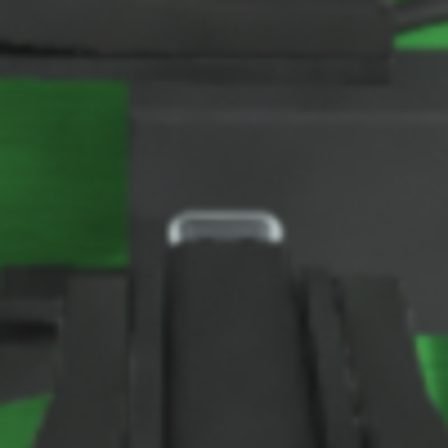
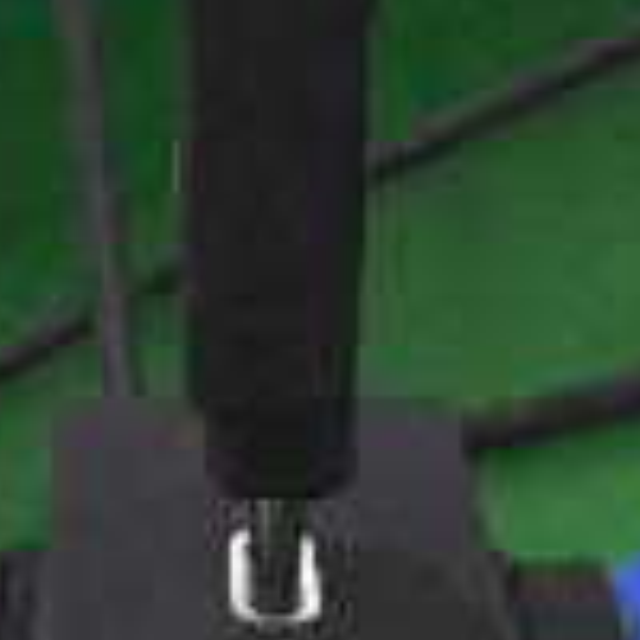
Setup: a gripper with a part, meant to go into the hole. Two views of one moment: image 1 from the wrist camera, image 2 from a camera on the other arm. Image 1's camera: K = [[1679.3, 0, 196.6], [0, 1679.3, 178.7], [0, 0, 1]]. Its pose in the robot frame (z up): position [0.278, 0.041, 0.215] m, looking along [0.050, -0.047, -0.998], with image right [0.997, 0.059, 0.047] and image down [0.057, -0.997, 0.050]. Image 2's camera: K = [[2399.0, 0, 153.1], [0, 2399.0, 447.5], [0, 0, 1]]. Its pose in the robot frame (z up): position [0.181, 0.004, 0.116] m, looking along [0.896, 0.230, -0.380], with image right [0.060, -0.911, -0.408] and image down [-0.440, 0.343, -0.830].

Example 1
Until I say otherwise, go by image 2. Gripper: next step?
It's lined up and straight, so guide it straight in.
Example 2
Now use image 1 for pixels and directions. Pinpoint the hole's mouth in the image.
(225, 232)
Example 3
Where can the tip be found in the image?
(225, 233)
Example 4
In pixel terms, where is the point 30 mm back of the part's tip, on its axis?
(238, 424)
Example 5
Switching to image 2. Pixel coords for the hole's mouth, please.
(273, 575)
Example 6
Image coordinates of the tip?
(273, 573)
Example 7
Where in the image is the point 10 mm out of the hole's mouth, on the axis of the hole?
(277, 398)
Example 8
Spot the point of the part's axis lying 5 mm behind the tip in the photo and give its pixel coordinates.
(275, 486)
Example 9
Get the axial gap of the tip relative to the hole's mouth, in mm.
0.2 mm
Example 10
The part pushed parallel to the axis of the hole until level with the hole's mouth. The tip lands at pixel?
(273, 575)
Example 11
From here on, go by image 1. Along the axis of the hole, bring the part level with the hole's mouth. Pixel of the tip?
(225, 232)
